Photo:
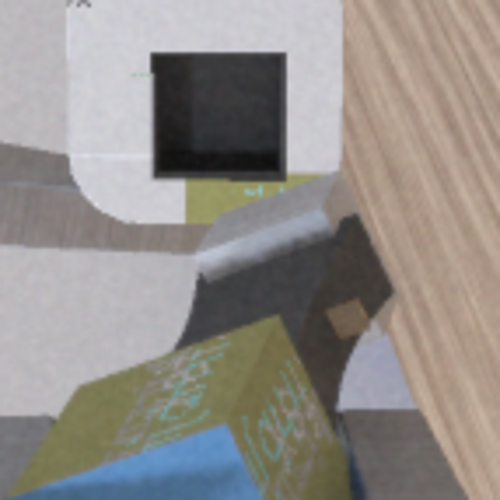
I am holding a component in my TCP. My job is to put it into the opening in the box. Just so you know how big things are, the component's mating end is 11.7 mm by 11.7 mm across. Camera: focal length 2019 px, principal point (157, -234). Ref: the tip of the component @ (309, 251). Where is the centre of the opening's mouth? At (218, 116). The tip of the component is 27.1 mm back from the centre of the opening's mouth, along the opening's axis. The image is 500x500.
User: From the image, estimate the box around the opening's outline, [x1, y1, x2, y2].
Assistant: [158, 58, 280, 174]
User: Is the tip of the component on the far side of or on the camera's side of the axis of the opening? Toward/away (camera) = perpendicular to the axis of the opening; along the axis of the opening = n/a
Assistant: Far side
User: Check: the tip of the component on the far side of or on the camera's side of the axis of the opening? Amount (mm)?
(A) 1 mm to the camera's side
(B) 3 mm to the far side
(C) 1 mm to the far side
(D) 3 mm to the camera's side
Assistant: B
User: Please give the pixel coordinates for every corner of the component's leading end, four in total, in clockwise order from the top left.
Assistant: (224, 214), (339, 170), (396, 288), (279, 330)
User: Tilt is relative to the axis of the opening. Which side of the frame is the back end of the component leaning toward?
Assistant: Left
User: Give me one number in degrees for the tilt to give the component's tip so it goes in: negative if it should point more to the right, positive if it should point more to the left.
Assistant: +14°
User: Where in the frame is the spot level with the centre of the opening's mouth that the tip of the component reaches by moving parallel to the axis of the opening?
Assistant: (295, 136)
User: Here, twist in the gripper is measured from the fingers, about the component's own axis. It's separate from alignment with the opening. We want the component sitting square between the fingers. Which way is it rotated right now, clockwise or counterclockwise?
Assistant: Right now it's rotated counterclockwise, by 26°.
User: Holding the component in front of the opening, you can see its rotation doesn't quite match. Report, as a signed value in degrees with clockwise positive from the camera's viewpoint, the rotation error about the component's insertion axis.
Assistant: -26 degrees
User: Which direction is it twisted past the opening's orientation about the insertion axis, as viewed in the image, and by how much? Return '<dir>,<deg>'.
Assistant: counterclockwise,26
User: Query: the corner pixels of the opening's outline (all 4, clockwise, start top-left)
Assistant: (158, 58), (280, 58), (279, 174), (158, 174)
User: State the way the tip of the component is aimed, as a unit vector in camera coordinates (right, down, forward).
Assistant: [0.26, -0.17, 0.95]
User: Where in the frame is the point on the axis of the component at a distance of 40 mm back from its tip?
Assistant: (196, 491)
